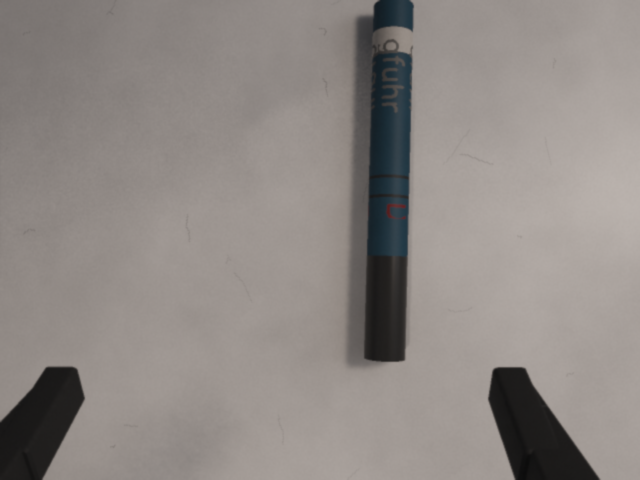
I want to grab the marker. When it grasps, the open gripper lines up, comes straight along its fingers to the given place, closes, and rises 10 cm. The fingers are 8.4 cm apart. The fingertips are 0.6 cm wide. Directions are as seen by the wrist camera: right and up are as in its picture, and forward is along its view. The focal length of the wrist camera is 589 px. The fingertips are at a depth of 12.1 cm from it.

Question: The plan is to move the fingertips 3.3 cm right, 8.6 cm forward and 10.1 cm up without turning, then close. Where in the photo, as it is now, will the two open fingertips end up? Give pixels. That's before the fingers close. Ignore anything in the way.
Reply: (273, 38) and (512, 36)

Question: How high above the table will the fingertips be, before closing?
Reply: 3.6 cm

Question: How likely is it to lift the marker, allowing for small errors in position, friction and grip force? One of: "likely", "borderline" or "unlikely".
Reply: unlikely

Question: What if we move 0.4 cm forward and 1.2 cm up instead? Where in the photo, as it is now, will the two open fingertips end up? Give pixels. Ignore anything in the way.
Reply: (90, 322) and (483, 322)

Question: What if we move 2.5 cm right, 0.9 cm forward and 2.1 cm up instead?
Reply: (209, 278) and (592, 277)
